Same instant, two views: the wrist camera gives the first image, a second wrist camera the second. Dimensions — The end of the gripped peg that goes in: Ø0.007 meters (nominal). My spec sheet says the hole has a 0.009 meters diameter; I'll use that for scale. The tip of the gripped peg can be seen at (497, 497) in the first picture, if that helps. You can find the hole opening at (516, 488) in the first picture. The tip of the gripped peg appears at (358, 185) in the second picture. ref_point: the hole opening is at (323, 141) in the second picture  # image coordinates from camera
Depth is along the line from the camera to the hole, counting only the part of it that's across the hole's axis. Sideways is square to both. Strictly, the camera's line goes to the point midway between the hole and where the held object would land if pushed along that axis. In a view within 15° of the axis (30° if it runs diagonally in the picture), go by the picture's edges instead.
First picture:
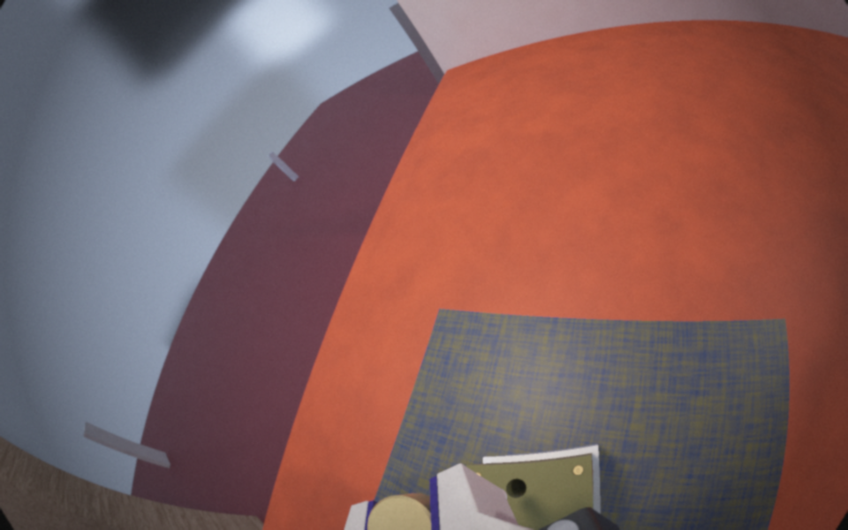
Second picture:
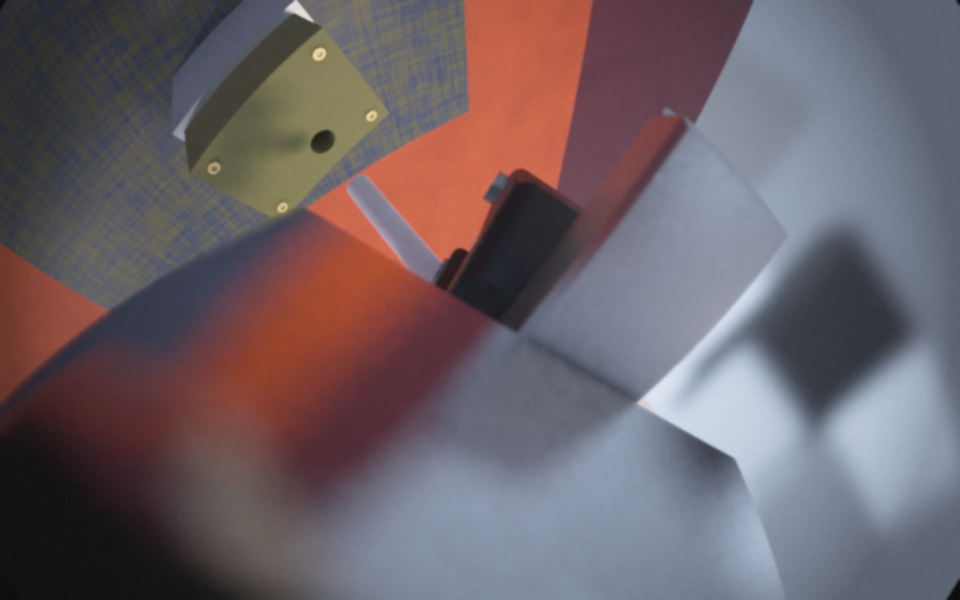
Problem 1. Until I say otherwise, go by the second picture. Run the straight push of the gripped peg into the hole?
Yes. It's lined up and straight, so guide it straight in.

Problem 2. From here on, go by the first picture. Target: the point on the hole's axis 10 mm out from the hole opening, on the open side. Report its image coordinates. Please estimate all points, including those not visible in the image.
(509, 491)

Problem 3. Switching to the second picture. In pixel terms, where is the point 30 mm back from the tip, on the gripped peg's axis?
(417, 257)

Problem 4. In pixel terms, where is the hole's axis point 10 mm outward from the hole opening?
(334, 156)

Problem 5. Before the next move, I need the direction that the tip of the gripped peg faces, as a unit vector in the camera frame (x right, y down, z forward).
[-0.64, -0.71, 0.30]

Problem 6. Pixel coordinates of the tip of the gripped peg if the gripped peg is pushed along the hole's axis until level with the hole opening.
(323, 142)

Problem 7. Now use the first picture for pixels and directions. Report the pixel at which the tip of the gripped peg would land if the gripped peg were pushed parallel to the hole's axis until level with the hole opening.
(516, 488)
